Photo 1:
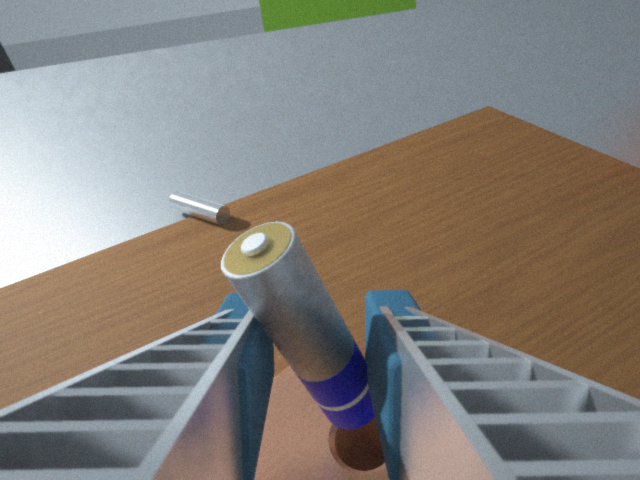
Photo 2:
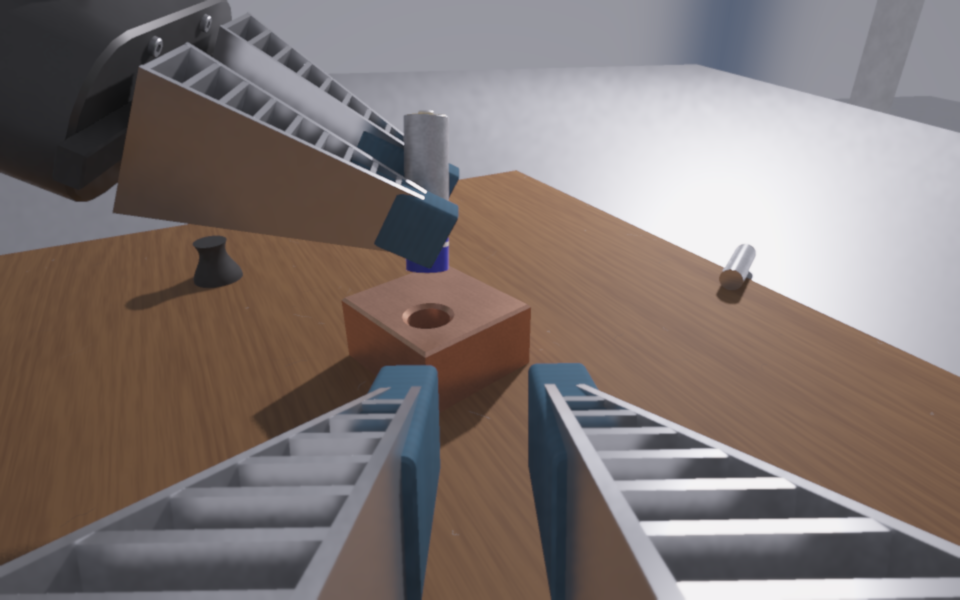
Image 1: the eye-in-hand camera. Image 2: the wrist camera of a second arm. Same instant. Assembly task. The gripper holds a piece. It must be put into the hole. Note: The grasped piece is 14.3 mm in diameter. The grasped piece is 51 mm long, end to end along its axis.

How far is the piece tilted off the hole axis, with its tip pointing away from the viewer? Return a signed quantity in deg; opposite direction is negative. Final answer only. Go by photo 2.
-15
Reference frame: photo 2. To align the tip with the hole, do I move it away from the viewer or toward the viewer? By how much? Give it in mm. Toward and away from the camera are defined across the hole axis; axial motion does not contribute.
Toward, 1.3 mm
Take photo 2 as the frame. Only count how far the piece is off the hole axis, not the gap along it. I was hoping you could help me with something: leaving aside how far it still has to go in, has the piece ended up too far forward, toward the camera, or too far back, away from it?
back
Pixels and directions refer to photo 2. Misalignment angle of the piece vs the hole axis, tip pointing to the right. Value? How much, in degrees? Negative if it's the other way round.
-3
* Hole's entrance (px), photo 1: (363, 438)
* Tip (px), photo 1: (353, 401)
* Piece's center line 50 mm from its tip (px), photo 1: (256, 247)
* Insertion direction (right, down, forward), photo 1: [0.11, 0.77, 0.63]
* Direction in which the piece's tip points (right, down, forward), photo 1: [0.38, 0.73, 0.57]
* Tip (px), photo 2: (427, 270)
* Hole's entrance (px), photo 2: (428, 315)
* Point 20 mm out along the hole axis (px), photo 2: (425, 263)
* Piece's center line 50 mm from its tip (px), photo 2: (425, 115)
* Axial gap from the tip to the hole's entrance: 16.9 mm
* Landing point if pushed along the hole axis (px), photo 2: (429, 313)
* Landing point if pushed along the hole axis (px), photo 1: (357, 437)
